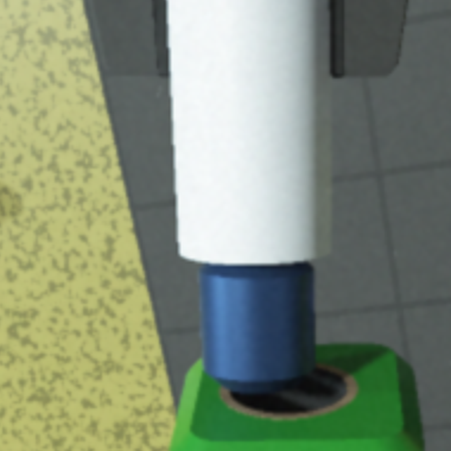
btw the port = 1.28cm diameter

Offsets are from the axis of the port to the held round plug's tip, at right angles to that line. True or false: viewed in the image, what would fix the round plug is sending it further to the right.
True
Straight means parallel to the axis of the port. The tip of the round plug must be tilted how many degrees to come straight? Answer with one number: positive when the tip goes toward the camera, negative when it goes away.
-8.8°
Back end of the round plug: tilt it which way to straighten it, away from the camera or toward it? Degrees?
Toward the camera, 8.8°
